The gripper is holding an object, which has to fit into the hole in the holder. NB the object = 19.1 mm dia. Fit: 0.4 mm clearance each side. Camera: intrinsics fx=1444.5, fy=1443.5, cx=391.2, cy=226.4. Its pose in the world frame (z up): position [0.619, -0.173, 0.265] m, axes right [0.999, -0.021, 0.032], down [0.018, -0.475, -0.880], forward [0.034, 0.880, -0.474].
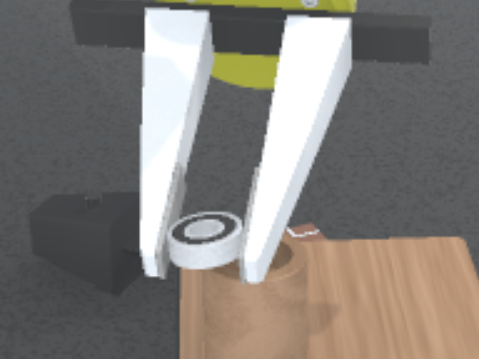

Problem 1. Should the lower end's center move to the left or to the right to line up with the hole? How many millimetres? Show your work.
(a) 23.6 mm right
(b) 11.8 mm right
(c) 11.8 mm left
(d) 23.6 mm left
Lower end at (207,250), hole at (254,254)
Gap along the axis ≈ 7.0 mm
Pushed straight in, it lands at (208,274)
Its miss has a component of 46.5 px to the left
Scale that way ≈ 3.93 px/mm
Offset = 46.5 / 3.93 = 11.8 mm
Answer: b
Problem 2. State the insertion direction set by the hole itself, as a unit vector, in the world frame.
[0.00, 0.00, -1.00]
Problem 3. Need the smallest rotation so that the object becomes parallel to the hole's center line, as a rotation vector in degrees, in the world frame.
[1, 7, 0]
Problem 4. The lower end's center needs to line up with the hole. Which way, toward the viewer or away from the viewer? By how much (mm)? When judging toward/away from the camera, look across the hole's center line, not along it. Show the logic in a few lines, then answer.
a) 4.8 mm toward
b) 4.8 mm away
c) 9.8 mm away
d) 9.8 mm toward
Lower end at (207,250), hole at (254,254)
Gap along the axis ≈ 7.0 mm
Pushed straight in, it lands at (208,274)
Its miss has a component of 19.0 px toward the viewer
Scale that way ≈ 1.94 px/mm
Offset = 19.0 / 1.94 = 9.8 mm
Answer: c
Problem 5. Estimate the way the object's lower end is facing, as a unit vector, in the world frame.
[0.13, -0.02, -0.99]
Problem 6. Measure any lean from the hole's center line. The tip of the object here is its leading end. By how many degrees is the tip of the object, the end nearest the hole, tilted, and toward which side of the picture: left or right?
7° to the right
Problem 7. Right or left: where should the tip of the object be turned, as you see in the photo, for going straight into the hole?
left
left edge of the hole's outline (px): (216,255)
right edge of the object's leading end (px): (245,245)
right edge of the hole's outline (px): (292,253)
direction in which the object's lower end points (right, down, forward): [0.10, 0.88, 0.46]
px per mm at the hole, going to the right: 3.9
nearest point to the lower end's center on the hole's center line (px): (254,230)
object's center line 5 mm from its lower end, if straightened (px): (207,232)
